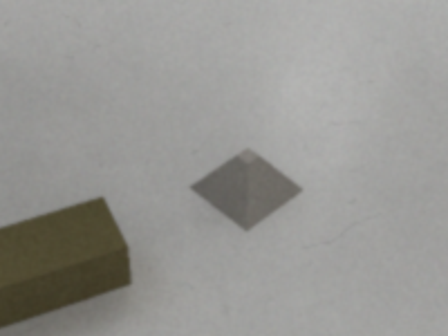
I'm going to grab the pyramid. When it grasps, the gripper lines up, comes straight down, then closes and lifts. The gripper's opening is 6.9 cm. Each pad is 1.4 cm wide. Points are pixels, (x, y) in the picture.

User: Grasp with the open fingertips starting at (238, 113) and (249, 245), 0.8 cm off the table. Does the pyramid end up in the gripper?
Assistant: No
